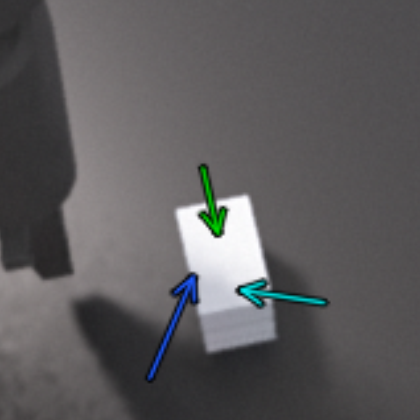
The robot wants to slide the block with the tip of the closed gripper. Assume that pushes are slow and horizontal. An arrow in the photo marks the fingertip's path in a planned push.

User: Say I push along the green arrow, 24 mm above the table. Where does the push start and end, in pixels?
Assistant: From (202, 167) to (217, 232)

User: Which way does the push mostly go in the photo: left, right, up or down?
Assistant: down

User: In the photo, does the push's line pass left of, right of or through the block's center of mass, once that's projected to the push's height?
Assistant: Through it

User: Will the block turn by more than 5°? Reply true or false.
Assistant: false
